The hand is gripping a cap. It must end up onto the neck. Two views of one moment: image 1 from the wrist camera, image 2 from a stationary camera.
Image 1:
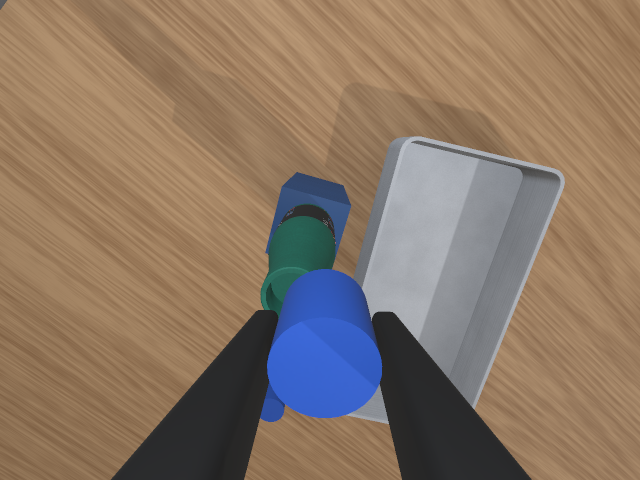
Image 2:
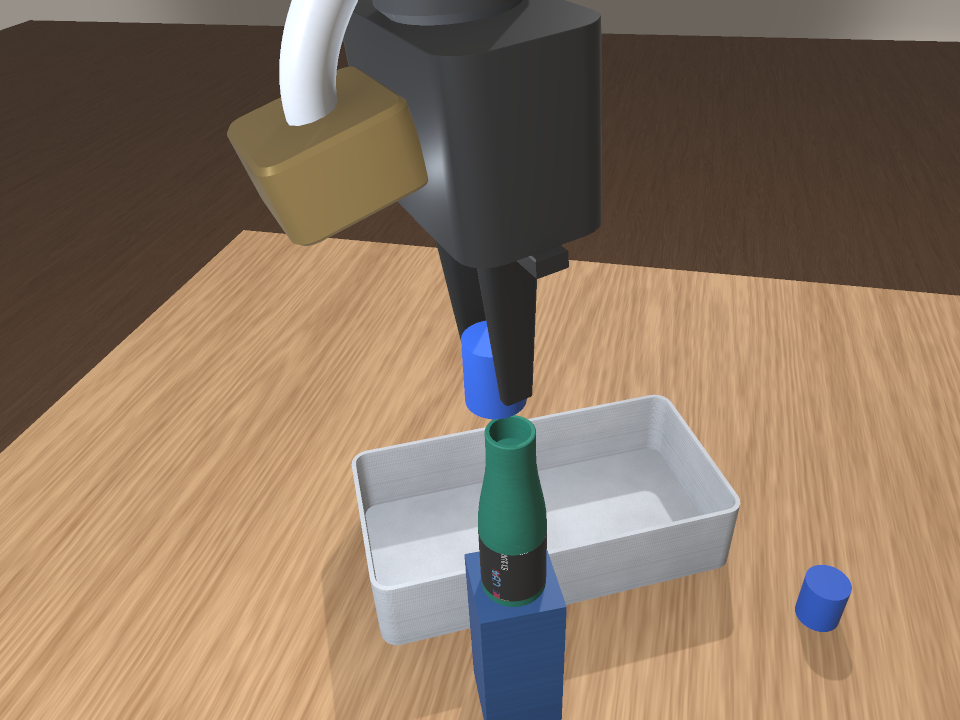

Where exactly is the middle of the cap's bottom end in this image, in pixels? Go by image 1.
(325, 308)

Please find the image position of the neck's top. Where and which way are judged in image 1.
(292, 297)

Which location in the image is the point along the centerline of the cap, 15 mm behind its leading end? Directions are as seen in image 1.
(324, 336)

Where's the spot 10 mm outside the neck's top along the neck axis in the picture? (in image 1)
(288, 312)

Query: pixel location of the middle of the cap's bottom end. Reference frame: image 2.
(495, 399)

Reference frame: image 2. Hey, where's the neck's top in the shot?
(510, 431)

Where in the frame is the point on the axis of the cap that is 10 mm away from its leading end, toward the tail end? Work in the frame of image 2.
(495, 378)

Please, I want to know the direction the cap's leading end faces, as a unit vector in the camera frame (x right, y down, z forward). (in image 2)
[0.04, 0.80, 0.59]

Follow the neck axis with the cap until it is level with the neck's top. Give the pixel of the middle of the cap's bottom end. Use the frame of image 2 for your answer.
(496, 416)

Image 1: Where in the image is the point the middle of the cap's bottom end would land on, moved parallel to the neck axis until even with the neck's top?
(325, 296)

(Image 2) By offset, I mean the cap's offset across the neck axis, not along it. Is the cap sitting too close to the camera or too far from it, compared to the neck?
Too far

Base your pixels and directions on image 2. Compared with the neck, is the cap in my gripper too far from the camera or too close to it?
It's too far from the camera.

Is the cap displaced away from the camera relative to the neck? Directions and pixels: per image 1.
No

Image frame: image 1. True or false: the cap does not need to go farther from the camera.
False
